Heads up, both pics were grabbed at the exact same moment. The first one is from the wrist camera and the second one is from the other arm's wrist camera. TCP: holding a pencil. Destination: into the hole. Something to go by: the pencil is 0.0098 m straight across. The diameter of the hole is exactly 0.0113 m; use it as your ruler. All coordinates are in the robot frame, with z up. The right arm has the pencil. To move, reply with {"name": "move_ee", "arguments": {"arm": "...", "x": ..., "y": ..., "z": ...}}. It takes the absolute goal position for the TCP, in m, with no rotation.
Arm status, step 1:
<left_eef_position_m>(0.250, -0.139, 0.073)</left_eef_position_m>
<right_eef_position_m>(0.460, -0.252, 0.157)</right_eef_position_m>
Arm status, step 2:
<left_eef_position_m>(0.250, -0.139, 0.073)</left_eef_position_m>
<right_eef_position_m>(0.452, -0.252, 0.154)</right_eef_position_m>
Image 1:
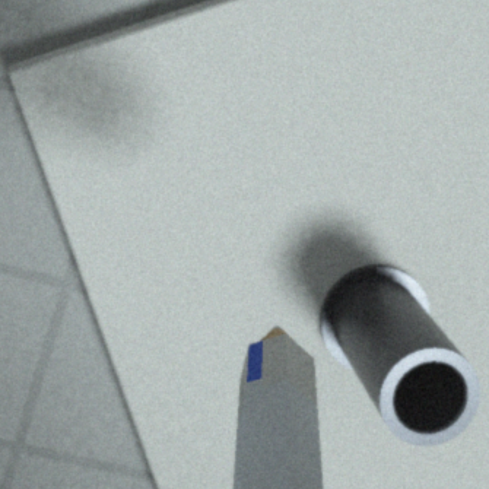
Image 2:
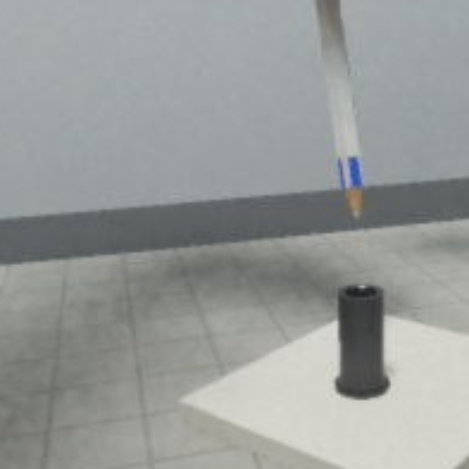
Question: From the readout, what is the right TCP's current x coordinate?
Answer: 0.452 m
